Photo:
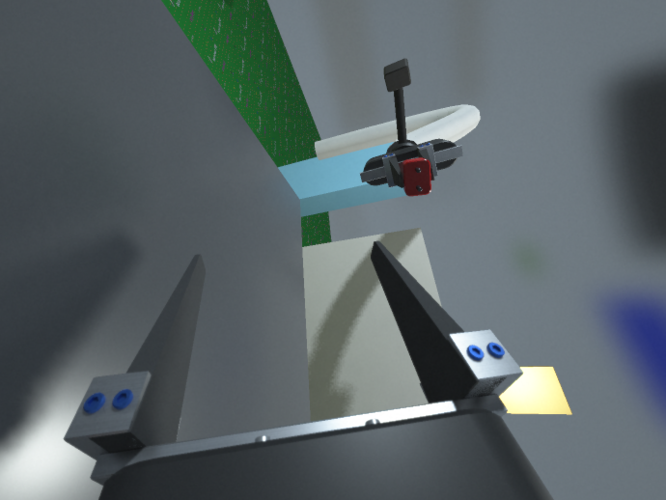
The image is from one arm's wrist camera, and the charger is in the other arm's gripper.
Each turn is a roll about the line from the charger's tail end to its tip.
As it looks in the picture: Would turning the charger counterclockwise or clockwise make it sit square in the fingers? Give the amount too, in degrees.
counterclockwise, 7°

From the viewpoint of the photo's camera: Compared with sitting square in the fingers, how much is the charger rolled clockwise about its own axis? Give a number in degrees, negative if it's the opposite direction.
+7
